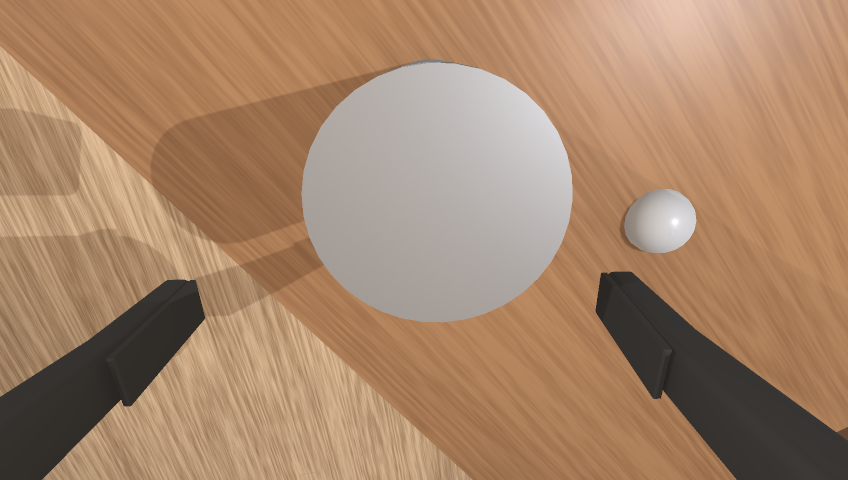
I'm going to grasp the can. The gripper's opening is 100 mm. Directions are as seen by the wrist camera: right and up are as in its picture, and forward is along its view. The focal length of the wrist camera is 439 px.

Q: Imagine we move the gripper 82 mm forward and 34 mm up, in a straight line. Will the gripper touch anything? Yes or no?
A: Yes

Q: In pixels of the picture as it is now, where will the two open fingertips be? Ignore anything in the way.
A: [296, 196] and [524, 192]
